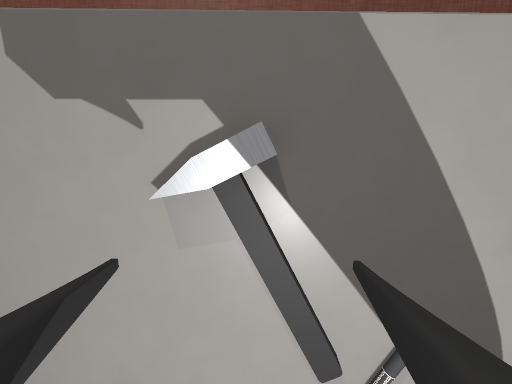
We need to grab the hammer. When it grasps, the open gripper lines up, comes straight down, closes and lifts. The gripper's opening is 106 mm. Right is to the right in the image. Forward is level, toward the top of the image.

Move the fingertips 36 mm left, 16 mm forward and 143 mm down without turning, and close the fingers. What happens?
It slips out of the fingers as they lift.

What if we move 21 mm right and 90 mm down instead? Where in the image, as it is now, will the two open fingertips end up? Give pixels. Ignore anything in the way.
(203, 207) and (342, 208)

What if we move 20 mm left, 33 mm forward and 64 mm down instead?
(130, 169) and (294, 170)
